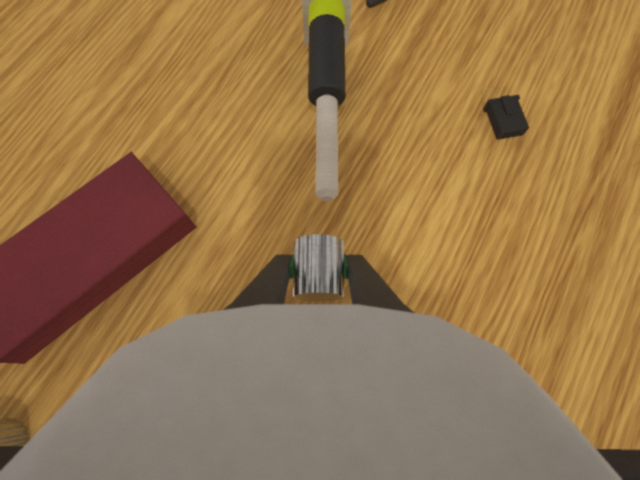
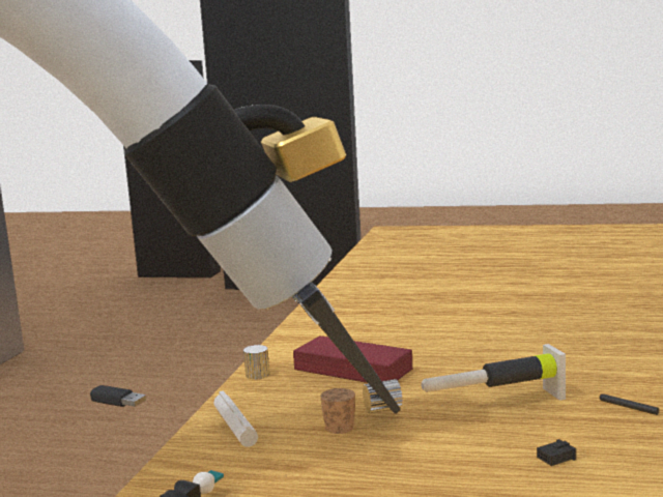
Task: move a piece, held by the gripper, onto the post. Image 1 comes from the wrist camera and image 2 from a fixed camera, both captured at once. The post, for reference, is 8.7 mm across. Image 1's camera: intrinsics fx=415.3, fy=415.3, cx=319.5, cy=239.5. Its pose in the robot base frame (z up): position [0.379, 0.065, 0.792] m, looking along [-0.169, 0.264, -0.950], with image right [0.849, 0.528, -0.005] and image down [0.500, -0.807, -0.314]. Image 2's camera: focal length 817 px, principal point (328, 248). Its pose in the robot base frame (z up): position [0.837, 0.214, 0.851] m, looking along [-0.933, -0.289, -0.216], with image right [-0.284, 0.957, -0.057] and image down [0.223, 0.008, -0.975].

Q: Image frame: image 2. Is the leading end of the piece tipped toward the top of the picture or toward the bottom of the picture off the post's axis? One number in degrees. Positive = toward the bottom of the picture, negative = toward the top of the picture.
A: 0
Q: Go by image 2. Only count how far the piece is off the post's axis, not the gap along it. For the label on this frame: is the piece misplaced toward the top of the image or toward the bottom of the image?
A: Bottom
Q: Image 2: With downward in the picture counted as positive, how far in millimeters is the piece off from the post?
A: +2.3 mm
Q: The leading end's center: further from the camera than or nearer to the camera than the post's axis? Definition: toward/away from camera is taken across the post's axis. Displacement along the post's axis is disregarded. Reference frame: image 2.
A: further
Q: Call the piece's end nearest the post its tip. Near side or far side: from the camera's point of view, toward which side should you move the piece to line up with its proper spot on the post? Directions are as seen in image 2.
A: Near side
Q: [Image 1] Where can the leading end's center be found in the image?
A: (318, 242)
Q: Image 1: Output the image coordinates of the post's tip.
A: (326, 198)
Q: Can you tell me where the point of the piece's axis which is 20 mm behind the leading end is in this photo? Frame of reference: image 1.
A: (318, 294)
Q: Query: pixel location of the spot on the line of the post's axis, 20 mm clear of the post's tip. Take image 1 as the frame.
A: (327, 249)
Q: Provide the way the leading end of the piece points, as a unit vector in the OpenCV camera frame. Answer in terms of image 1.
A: [0.00, -0.95, 0.31]
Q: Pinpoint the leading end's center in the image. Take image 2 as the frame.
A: (397, 393)
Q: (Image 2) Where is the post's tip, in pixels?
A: (422, 386)
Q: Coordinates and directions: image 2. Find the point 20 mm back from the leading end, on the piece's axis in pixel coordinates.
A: (368, 398)
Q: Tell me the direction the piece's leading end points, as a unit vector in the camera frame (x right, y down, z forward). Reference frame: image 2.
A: [0.96, -0.11, 0.24]
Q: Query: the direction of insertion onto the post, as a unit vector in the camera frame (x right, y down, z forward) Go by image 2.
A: [0.96, -0.11, 0.24]
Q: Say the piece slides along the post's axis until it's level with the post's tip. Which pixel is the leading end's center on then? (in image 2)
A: (421, 389)
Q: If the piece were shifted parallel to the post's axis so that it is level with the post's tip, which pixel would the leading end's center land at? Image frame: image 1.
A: (319, 202)
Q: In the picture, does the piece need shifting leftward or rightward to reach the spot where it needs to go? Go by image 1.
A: It needs shifting rightward.
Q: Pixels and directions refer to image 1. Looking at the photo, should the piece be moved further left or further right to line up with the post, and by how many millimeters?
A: Further right, 3.0 mm
